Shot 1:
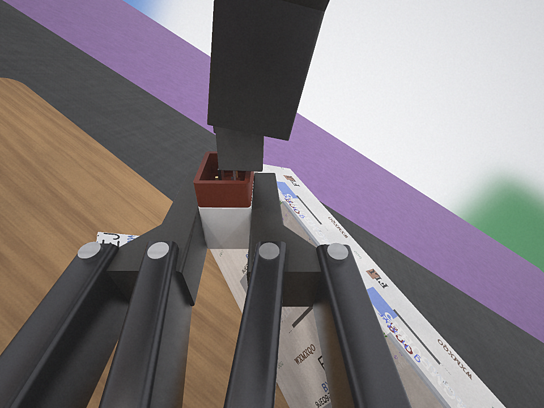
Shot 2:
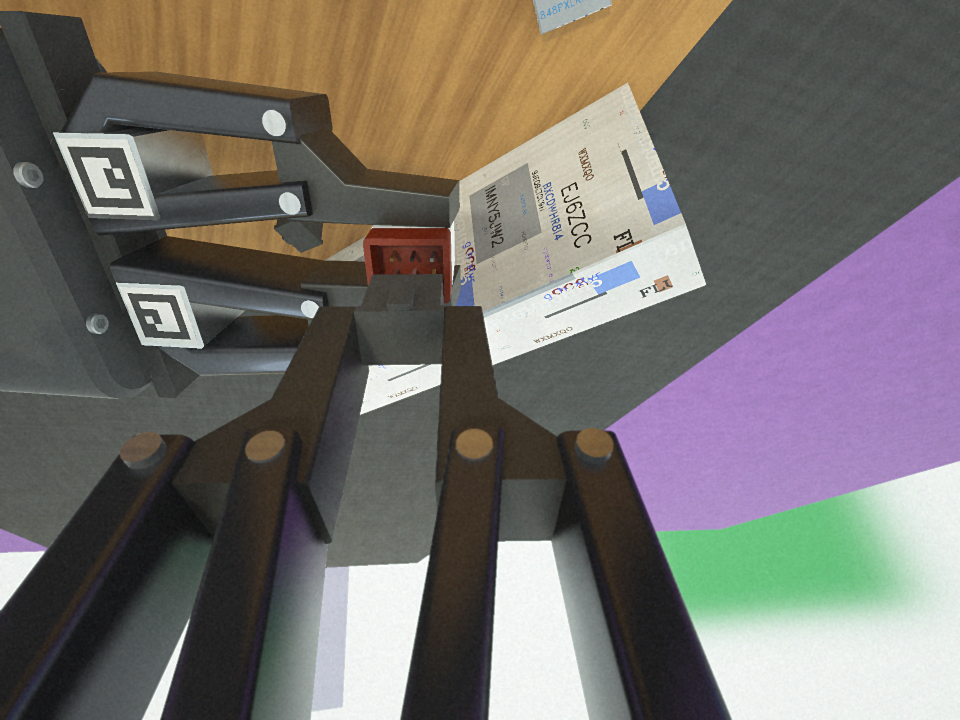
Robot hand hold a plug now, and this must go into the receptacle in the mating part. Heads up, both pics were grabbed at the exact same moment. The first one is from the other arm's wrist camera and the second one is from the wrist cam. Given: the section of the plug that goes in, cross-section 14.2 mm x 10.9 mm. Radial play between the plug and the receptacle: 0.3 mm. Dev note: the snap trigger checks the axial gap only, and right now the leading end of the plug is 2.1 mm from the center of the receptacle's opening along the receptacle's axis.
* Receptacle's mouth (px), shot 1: [225, 165]
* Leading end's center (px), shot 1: [243, 158]
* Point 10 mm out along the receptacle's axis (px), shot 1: [221, 130]
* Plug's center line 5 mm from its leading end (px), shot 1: [242, 141]
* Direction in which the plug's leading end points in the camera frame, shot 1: [-0.04, 0.81, 0.59]
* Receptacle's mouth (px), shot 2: [408, 272]
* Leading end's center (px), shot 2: [409, 297]
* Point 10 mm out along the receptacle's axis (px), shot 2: [401, 291]
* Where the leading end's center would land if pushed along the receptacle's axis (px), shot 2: [410, 293]
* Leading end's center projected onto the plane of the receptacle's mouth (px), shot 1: [243, 165]
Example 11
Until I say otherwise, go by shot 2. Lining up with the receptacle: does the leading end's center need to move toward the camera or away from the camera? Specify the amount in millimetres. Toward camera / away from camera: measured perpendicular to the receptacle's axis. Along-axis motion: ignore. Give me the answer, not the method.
Toward, 5 mm
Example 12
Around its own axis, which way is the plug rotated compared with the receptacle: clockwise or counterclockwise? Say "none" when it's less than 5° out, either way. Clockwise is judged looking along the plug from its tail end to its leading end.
none
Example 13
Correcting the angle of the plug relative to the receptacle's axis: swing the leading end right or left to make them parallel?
Right
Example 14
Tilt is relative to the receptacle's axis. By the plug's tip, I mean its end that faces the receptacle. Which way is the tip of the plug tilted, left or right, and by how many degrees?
Left, 2 degrees
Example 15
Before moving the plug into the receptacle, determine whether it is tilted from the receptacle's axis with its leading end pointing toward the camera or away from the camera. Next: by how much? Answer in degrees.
Toward, 1°
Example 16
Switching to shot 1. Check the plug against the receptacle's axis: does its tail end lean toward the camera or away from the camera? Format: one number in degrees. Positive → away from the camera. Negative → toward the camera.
+1
